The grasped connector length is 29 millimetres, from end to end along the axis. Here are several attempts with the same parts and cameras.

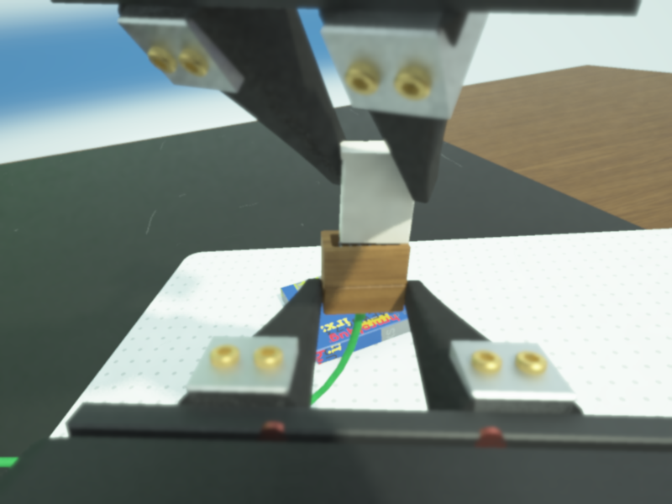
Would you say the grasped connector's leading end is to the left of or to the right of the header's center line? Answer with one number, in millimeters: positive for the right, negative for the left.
3
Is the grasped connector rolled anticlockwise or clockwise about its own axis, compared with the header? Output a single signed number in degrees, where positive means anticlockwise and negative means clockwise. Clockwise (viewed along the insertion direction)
-3
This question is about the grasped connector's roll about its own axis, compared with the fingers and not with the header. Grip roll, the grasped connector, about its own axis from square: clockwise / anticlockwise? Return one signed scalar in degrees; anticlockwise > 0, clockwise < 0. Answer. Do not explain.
32
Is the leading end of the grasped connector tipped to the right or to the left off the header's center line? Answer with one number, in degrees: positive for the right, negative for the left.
-1
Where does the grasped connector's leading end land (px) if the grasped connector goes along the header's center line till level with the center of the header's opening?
(373, 238)

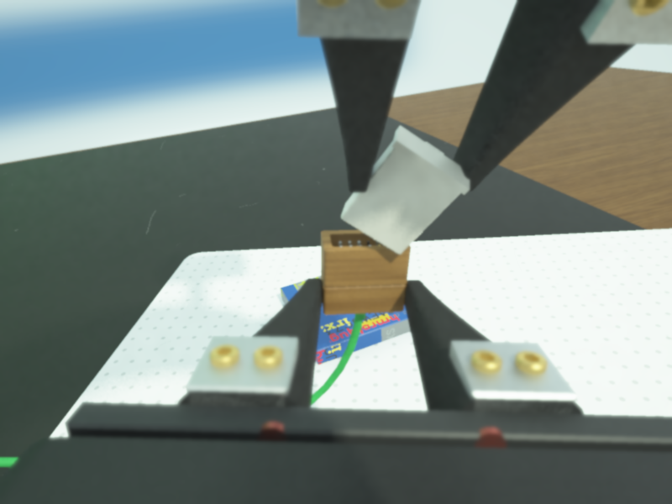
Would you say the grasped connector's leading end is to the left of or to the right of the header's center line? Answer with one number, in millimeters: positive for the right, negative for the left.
2
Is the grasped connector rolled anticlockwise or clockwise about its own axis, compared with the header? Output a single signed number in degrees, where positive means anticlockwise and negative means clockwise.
-15
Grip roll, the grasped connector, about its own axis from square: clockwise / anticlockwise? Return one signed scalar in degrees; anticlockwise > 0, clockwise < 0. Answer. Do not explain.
-20
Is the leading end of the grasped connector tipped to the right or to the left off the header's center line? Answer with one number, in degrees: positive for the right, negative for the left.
-30
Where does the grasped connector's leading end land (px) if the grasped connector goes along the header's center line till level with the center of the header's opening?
(371, 246)

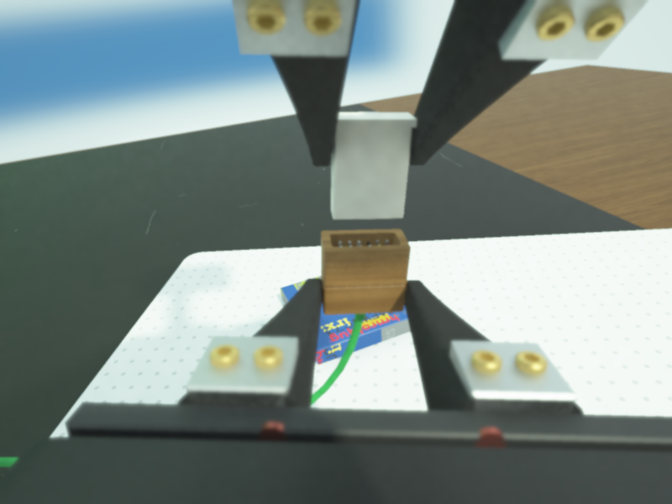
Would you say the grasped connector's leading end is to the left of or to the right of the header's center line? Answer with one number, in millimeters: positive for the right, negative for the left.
0
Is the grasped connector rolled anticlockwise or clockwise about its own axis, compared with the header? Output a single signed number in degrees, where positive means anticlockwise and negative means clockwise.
0
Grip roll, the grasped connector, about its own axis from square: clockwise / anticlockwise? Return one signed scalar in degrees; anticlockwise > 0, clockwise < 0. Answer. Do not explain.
0
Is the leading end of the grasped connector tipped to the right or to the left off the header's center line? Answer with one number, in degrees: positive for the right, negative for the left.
0
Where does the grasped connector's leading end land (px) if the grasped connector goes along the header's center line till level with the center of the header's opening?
(364, 239)

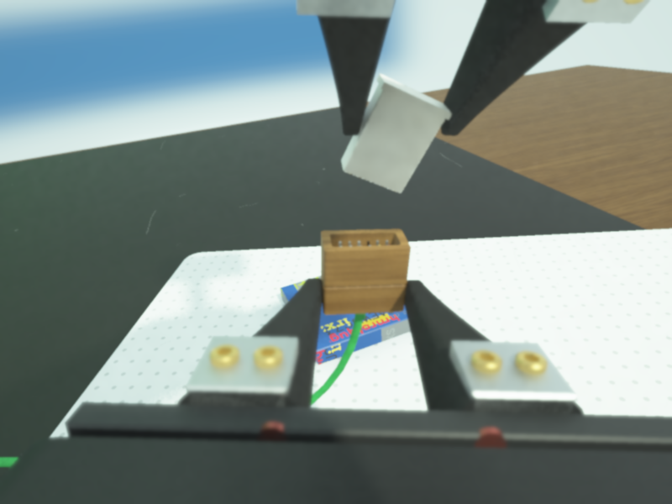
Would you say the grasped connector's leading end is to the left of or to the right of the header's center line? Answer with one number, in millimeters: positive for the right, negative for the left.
1
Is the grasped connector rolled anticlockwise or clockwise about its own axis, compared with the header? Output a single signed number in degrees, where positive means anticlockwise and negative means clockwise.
-1
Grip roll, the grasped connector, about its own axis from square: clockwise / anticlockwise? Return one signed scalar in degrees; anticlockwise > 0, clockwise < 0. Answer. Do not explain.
-2
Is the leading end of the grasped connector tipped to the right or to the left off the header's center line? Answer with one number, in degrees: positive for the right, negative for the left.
-23
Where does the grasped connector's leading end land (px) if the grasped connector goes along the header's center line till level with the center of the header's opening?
(368, 220)

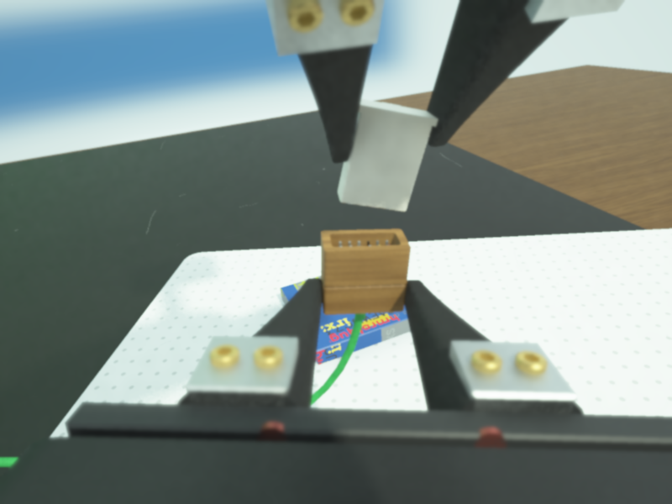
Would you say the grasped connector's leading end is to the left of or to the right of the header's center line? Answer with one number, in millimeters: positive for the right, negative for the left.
1
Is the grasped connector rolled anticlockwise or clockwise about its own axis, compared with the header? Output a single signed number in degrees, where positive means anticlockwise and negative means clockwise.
0
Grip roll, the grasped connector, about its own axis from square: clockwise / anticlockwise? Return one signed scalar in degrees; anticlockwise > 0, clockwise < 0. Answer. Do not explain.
-6
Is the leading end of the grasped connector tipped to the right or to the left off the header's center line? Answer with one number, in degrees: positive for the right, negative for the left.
-10
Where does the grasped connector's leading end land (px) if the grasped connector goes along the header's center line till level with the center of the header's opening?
(369, 231)

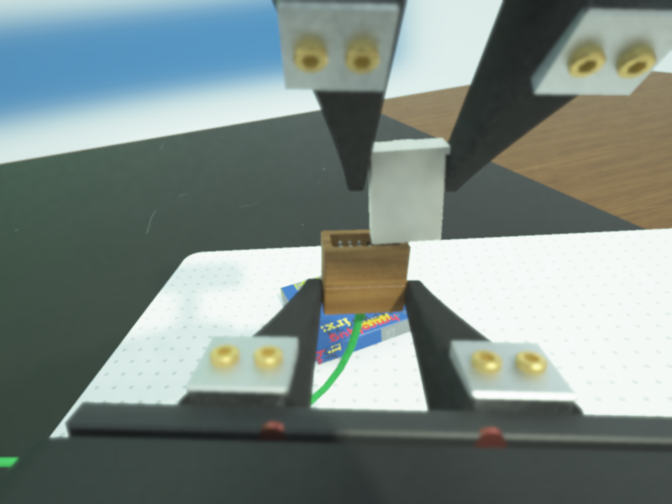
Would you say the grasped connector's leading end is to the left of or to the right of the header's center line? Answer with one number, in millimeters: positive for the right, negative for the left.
12
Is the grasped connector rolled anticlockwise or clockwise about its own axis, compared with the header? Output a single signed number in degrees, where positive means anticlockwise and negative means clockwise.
-4
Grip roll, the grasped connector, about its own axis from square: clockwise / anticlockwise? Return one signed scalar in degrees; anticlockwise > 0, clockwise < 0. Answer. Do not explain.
0
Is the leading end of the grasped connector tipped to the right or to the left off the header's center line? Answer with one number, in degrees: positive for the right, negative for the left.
5
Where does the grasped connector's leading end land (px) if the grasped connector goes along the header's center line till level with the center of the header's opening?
(404, 239)

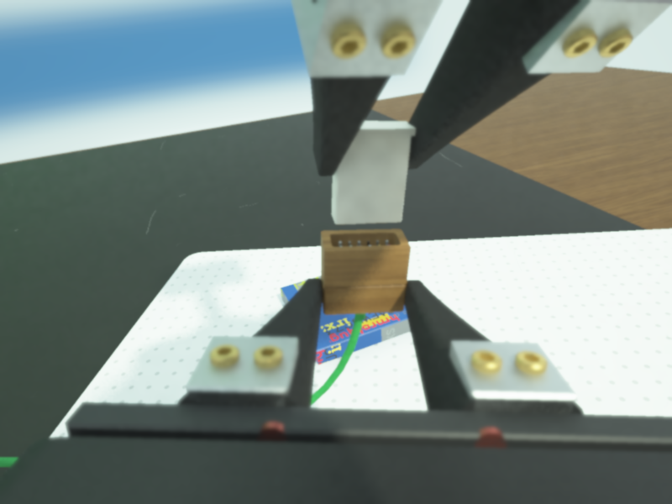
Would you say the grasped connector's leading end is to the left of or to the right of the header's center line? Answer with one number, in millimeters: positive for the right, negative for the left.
0
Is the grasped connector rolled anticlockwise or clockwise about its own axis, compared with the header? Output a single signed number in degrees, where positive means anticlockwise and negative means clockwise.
3
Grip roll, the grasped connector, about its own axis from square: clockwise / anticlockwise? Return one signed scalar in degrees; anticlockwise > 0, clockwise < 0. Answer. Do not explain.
-9
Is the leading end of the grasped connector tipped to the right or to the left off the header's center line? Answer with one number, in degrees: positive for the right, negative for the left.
0
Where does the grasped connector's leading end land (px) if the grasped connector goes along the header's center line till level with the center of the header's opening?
(365, 233)

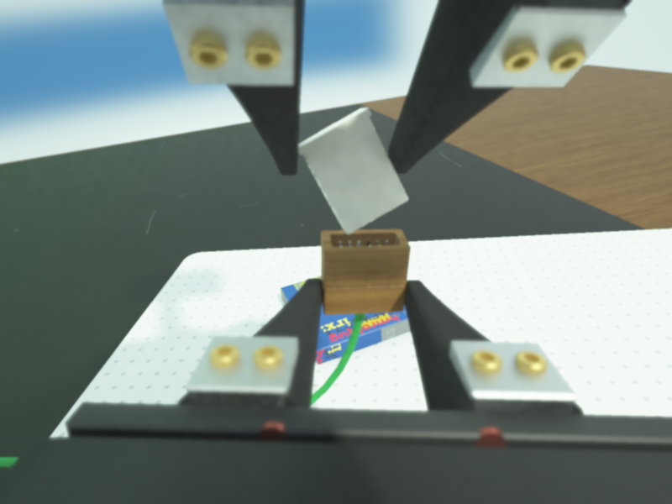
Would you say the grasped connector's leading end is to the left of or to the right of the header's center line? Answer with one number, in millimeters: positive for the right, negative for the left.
3
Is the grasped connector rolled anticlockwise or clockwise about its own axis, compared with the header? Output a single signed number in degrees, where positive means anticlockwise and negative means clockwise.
7
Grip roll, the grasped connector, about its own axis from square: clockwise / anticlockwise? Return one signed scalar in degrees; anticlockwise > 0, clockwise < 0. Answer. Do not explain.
3
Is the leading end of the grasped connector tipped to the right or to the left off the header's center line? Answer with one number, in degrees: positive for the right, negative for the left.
30
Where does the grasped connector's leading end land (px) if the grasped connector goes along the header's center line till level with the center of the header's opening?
(373, 238)
